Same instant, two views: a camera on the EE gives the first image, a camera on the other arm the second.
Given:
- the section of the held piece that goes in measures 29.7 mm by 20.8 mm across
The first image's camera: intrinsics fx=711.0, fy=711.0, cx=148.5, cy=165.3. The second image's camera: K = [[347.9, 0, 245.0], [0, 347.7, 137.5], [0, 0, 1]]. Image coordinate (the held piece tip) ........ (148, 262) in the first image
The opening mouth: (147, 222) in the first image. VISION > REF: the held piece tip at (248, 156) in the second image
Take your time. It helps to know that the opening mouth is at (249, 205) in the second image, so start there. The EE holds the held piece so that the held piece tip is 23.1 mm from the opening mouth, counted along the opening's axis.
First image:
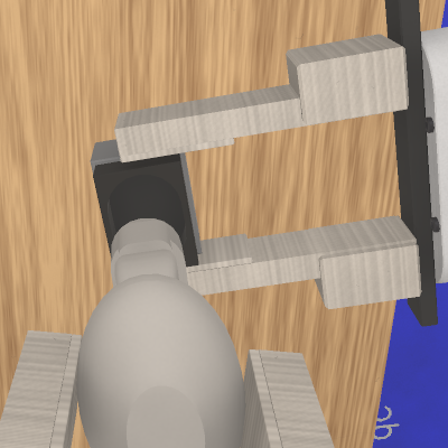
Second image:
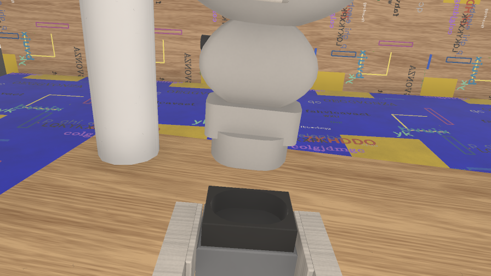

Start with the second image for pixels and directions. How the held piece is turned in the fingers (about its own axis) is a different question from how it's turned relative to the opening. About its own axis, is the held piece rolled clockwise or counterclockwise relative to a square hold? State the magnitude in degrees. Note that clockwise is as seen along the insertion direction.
counterclockwise, 13 degrees
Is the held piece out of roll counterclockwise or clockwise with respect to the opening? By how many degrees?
clockwise, 3 degrees
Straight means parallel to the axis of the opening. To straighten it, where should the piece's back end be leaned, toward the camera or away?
It should be leaned away from the camera.
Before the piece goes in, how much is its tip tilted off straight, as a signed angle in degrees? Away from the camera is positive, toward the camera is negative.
+3°
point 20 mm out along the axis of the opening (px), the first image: (146, 248)
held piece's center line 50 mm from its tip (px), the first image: (158, 359)
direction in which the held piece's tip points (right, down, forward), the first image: [-0.05, -0.32, 0.95]
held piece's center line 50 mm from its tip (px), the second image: (262, 26)
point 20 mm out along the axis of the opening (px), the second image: (254, 164)
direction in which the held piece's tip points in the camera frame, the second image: [-0.09, 0.89, 0.44]
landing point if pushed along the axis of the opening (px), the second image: (242, 205)
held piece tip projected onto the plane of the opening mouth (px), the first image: (148, 229)
